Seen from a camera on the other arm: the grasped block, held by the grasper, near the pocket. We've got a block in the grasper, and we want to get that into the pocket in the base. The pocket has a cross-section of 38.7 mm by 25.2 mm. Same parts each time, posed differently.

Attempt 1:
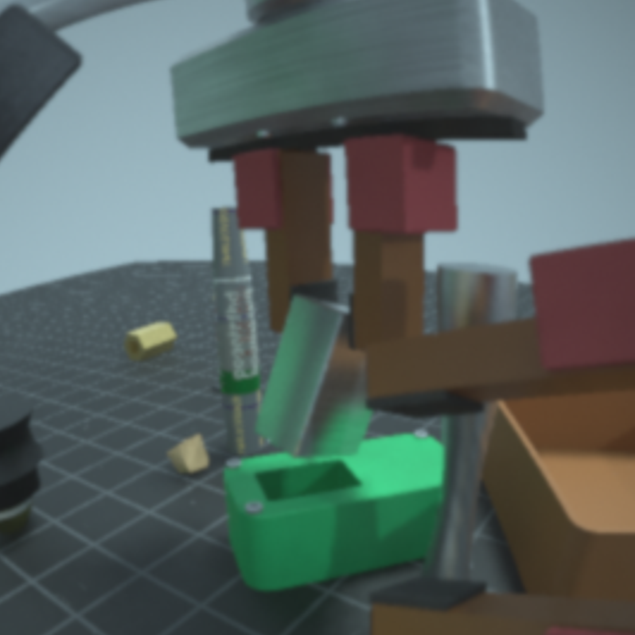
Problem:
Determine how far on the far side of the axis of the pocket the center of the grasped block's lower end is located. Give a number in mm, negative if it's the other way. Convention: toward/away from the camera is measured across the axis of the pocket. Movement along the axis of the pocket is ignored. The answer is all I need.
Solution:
0.0
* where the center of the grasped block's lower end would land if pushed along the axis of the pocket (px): [307, 478]

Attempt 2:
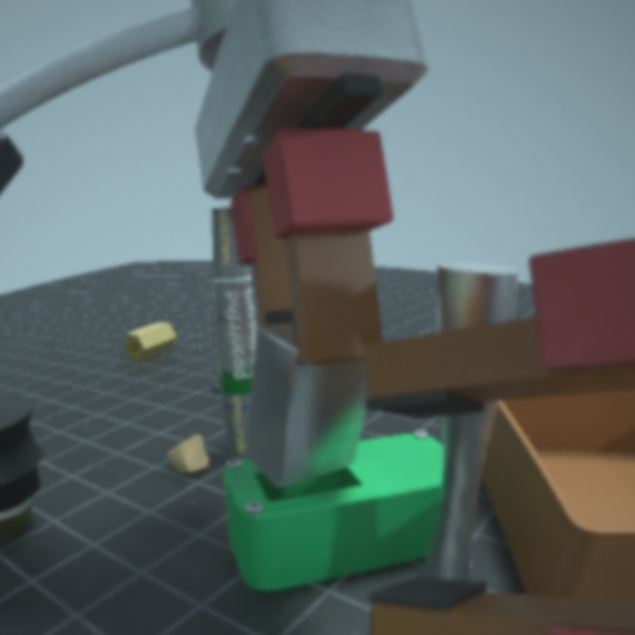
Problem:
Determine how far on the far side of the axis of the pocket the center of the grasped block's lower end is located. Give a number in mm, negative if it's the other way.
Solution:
+0.4
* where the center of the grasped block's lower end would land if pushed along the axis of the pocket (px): [300, 478]

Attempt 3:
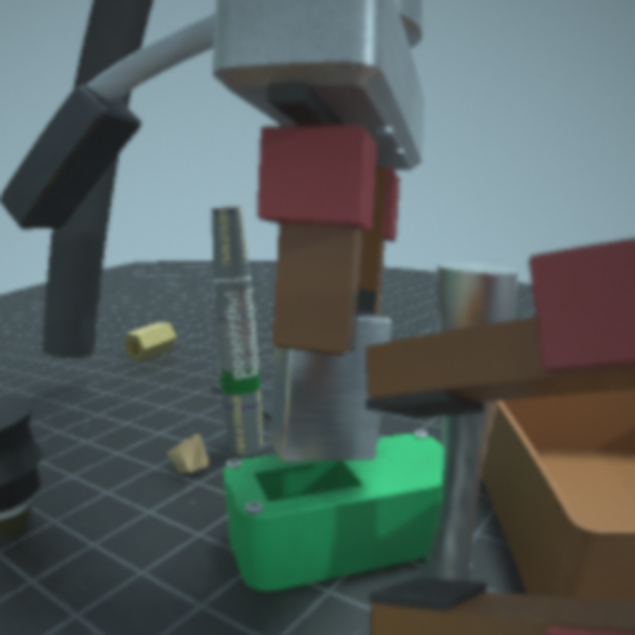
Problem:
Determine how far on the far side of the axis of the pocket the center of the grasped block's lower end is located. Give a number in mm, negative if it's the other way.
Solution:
+1.3
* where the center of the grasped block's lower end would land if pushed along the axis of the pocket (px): [321, 477]

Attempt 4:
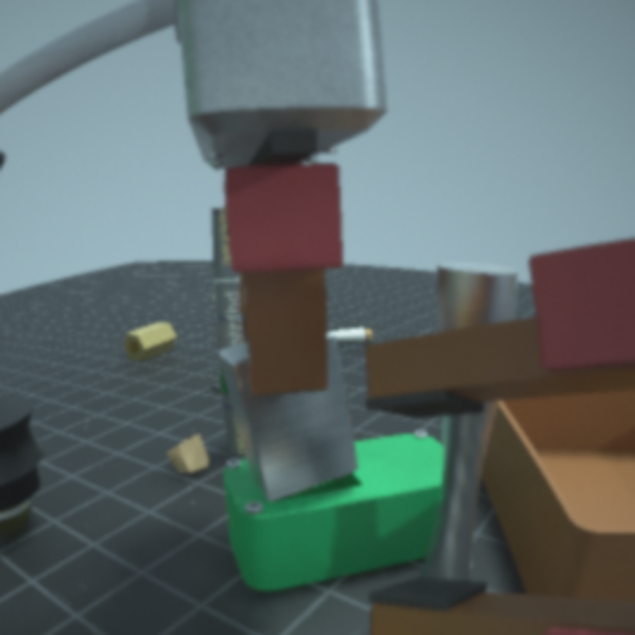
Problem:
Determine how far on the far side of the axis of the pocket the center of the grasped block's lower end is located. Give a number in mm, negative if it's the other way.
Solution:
-4.3
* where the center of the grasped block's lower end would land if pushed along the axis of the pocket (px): [304, 484]

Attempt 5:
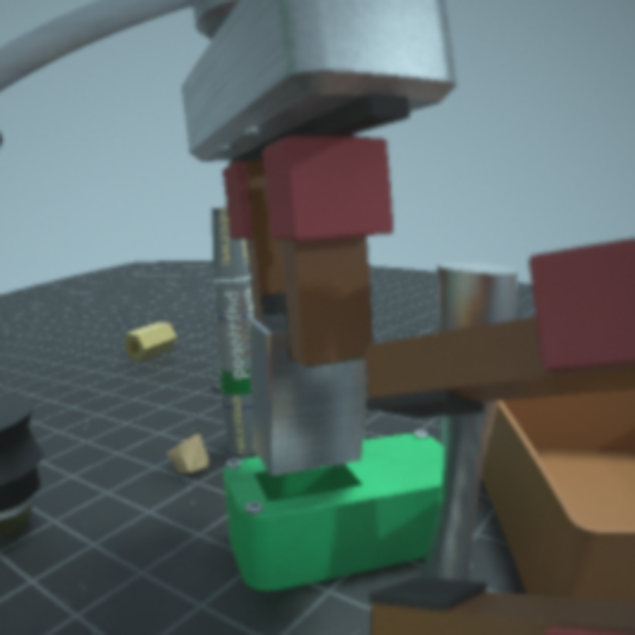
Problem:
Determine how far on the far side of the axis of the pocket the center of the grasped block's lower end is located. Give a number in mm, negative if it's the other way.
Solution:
-0.1
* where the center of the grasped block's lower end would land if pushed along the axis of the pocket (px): [307, 478]

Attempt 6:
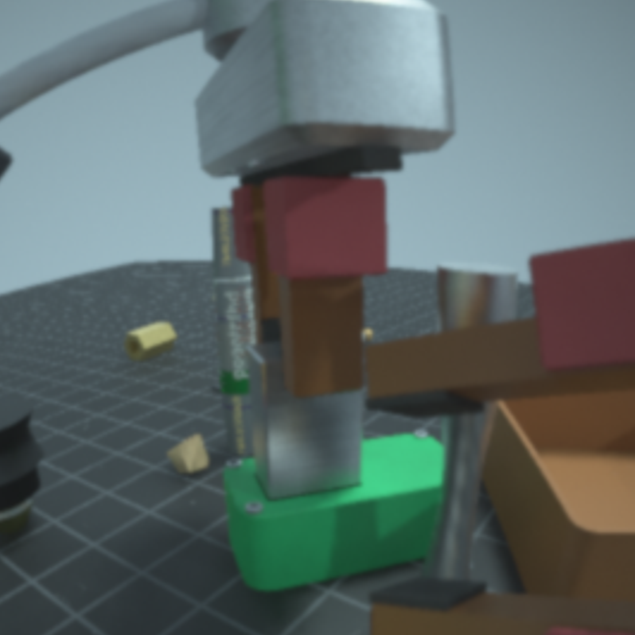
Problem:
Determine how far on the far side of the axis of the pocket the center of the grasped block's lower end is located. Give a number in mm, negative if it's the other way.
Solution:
0.0
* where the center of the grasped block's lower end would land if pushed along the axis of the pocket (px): [307, 478]

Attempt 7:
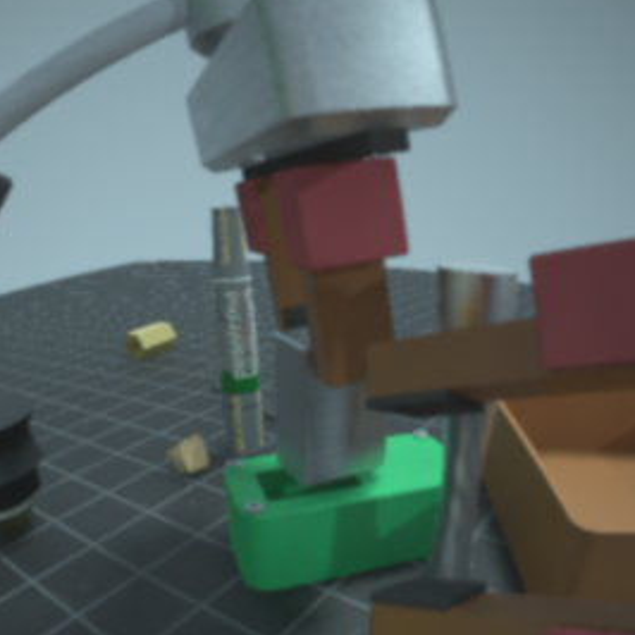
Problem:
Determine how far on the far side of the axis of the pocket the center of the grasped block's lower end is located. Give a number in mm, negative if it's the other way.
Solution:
+3.1
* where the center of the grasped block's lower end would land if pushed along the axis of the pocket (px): [330, 475]

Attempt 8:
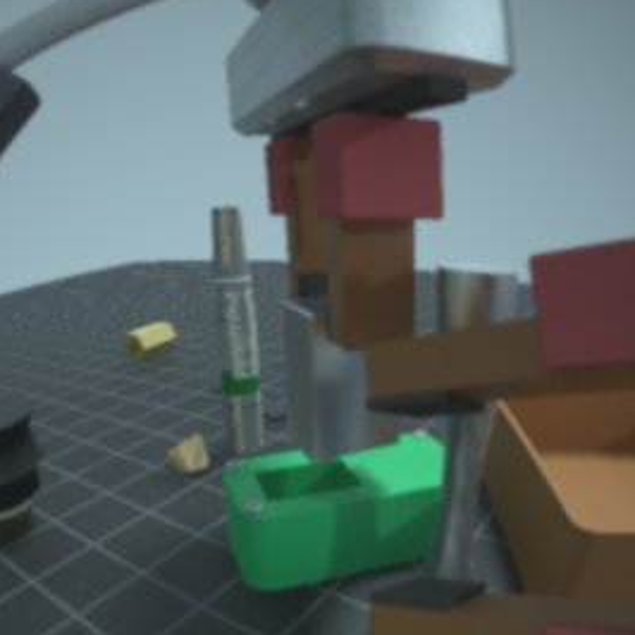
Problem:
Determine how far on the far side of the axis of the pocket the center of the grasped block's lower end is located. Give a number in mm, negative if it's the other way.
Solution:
-1.3
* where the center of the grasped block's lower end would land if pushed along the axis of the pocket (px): [342, 480]
